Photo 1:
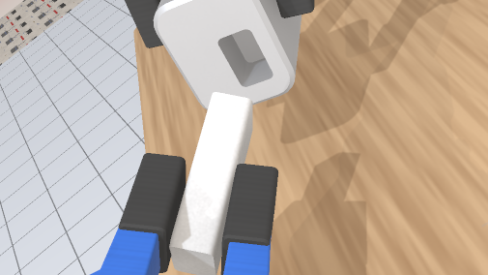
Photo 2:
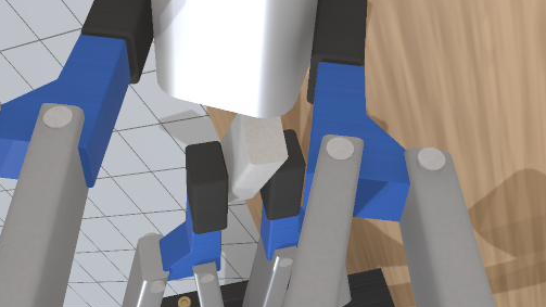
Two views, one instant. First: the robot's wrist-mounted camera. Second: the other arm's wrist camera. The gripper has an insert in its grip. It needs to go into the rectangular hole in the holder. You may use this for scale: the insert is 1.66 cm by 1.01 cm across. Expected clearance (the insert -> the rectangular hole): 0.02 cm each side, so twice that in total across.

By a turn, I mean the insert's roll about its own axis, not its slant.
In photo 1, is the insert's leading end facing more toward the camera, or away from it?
Away

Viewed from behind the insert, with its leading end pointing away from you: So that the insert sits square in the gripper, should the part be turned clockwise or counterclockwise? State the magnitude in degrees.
0°
